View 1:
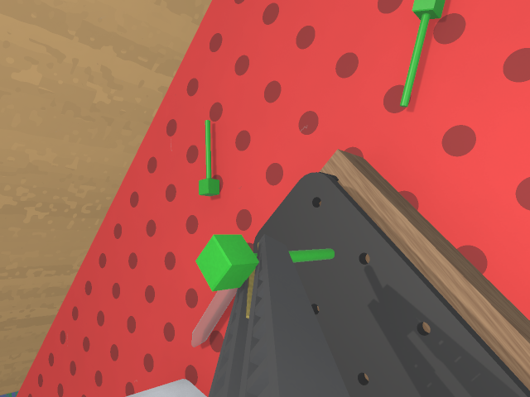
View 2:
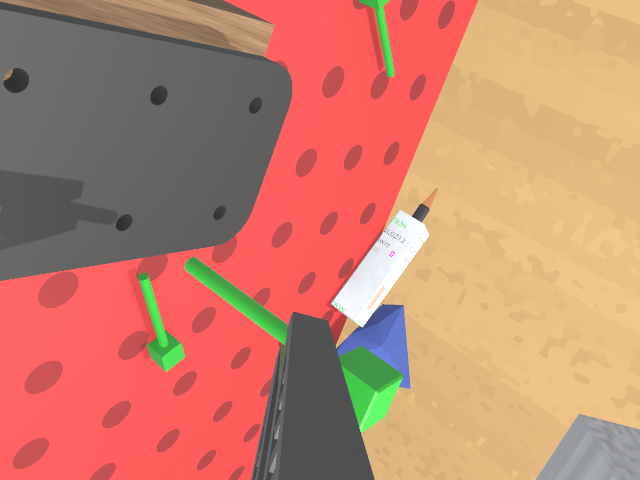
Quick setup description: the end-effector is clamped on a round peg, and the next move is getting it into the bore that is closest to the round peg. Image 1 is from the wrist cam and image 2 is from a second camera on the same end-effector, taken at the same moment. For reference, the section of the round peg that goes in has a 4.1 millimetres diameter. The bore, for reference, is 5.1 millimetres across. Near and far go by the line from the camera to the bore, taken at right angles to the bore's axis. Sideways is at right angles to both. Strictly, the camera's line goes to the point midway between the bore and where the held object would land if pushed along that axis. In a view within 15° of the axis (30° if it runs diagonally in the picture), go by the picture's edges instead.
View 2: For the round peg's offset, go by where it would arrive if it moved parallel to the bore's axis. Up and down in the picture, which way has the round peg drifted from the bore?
Up

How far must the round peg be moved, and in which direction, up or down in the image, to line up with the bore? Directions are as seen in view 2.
2.4 mm down

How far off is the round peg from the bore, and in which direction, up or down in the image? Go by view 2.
2.4 mm up

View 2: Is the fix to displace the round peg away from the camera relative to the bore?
No

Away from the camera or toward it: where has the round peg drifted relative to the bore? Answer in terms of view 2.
Away from it

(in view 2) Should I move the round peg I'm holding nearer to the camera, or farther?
I should move it nearer.

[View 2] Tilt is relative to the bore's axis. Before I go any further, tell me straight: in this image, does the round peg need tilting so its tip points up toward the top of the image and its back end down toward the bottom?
Yes

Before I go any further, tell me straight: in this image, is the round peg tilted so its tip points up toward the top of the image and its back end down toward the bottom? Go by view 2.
No

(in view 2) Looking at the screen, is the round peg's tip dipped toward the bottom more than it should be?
Yes
